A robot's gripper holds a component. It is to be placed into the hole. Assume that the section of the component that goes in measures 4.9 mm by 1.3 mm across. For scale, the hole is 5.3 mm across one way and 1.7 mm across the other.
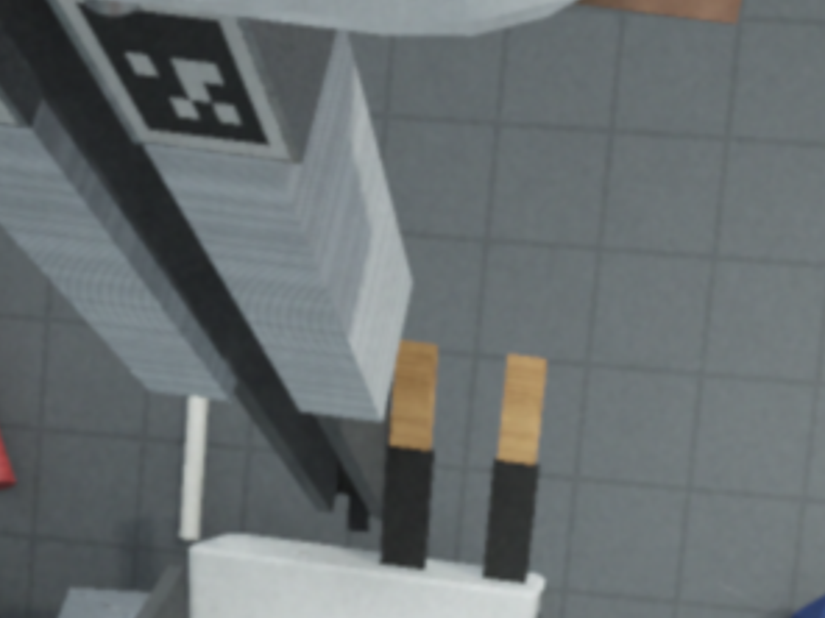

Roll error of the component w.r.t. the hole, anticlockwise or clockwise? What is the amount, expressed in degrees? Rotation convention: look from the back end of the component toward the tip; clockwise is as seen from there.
Can't tell exactly from this view: somewhere between 10 deg clockwise and 49 deg anticlockwise. I'd look again from closer, or from another side.
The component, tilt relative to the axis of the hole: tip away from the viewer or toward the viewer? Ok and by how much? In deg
Can't tell exactly from this view: probably between 16 deg toward and 15 deg away. A closer look or another angle would help.
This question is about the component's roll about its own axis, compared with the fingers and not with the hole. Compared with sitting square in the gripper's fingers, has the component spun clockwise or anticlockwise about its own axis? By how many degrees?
Hard to tell from this view: somewhere between 10 deg anticlockwise and 70 deg anticlockwise. A closer look or another angle would help.
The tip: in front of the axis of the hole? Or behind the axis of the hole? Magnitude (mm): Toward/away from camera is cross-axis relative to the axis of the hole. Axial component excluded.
Can't tell exactly from this view: somewhere between 0.0 mm and 14.0 mm behind. I'd look again from closer, or from another side.
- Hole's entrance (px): (301, 553)
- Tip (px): (357, 531)
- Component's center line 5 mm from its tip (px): (359, 509)
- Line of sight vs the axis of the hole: 79 deg
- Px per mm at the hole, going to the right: 4.7
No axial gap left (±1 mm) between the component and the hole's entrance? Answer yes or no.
No
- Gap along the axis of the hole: 5.2 mm
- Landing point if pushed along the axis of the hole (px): (356, 553)
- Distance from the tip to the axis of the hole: 12.8 mm
